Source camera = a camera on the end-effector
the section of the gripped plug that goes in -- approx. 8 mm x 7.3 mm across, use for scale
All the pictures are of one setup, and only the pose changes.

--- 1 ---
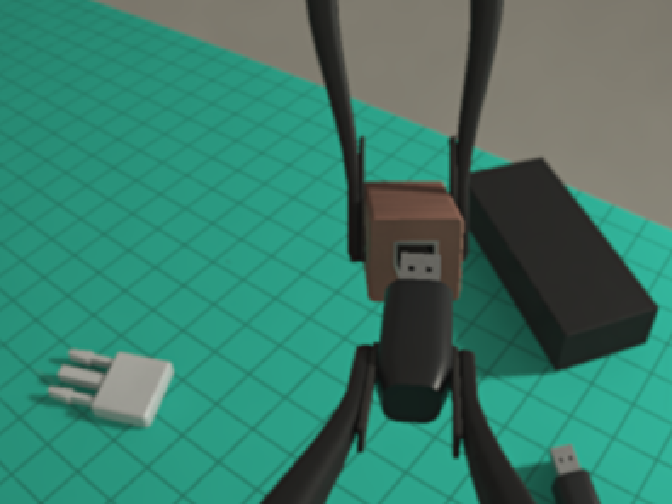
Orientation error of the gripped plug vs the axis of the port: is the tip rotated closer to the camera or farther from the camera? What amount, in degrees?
10° closer
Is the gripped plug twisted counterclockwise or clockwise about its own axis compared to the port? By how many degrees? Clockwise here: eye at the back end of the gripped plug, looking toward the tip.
0°
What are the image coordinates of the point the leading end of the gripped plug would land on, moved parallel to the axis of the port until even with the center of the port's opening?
[413, 247]
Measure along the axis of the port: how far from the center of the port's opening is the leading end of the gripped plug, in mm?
12 mm

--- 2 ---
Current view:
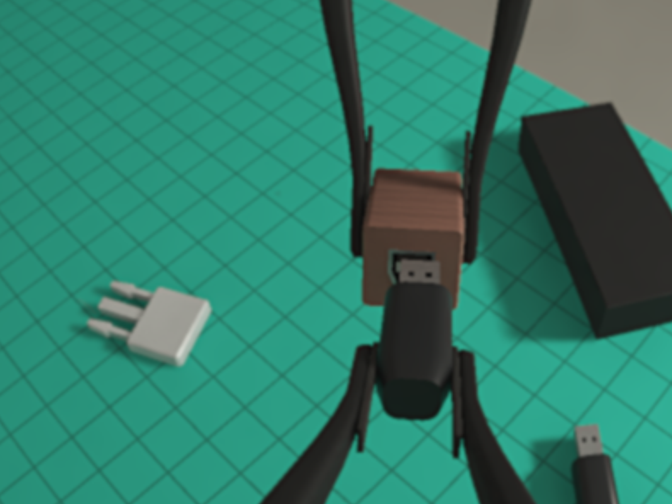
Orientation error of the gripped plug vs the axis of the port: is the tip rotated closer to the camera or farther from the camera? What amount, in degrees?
0°
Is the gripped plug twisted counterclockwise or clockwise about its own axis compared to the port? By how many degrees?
0°
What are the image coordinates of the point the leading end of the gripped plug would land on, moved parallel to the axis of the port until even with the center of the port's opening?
[420, 269]
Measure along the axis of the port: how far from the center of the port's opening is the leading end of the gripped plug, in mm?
2 mm

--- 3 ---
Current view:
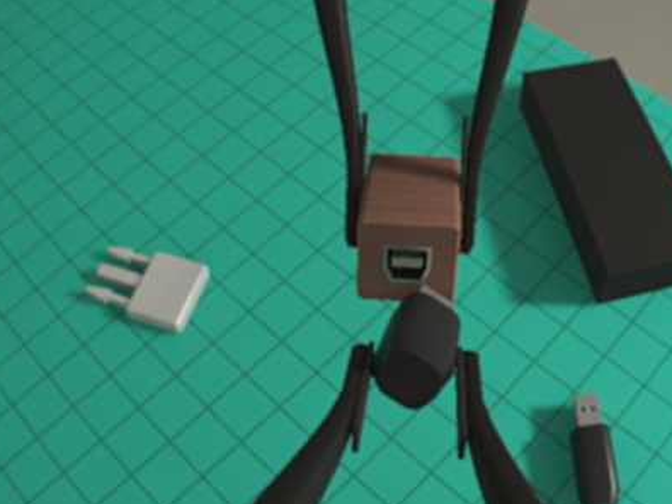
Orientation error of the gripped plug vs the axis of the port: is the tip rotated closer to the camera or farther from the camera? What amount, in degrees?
21° farther
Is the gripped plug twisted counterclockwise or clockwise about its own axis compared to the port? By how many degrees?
29° clockwise
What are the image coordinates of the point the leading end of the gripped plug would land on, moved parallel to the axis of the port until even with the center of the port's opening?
[429, 301]
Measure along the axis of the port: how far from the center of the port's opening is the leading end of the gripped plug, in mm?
2 mm

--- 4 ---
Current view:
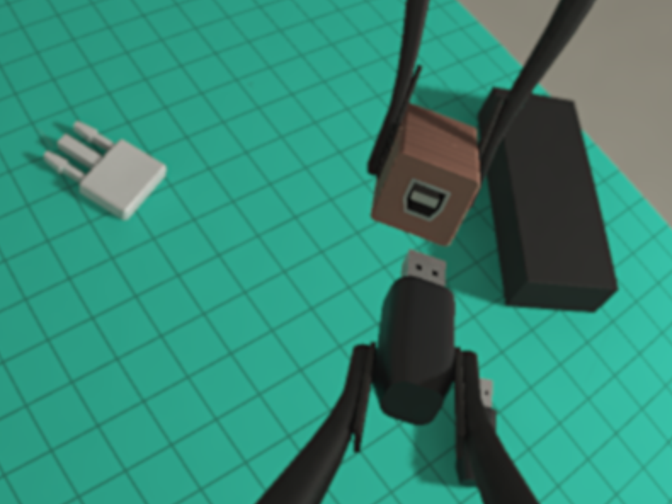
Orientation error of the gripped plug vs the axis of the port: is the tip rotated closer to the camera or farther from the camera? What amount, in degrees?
0°
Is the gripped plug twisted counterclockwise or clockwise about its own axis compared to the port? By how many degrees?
0°
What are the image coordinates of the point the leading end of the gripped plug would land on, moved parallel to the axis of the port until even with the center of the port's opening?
[424, 200]
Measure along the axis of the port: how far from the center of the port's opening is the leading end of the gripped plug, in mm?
28 mm

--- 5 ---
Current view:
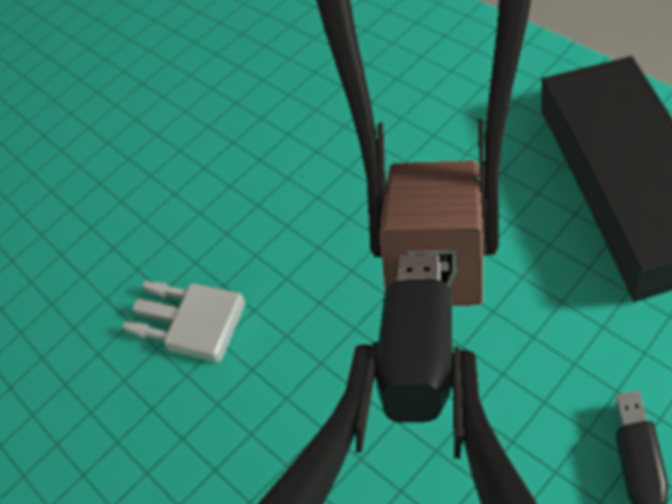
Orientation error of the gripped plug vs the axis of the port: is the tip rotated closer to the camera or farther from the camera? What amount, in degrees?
0°
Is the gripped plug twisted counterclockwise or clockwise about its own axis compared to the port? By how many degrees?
2° counterclockwise
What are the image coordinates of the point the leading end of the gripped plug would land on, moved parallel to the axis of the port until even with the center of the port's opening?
[420, 268]
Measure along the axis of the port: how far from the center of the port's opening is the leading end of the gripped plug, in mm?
0 mm
